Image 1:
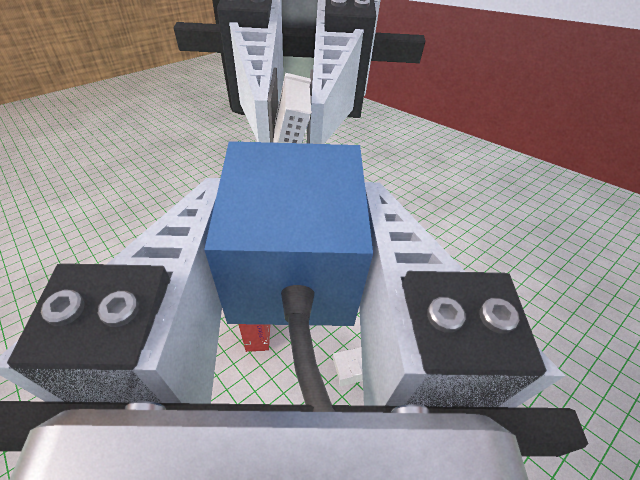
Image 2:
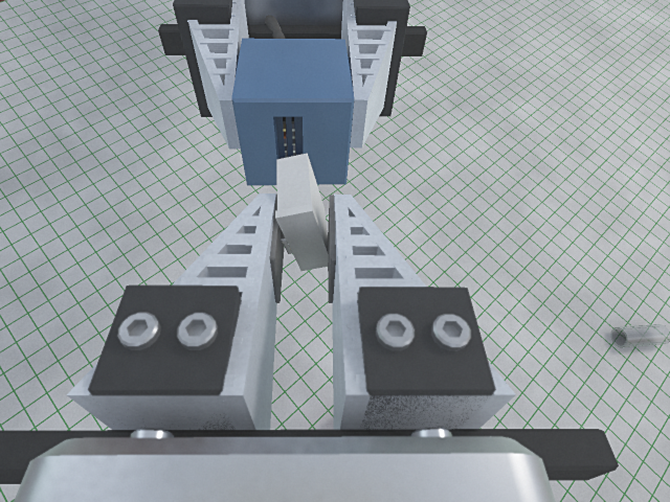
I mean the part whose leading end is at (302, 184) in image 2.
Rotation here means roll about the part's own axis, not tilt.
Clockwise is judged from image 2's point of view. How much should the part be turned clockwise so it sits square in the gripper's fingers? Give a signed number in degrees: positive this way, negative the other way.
13
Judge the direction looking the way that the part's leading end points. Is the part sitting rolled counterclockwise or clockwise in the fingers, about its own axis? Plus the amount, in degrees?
counterclockwise, 13°
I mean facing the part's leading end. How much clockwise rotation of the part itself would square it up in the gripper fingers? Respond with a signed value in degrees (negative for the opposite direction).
-13
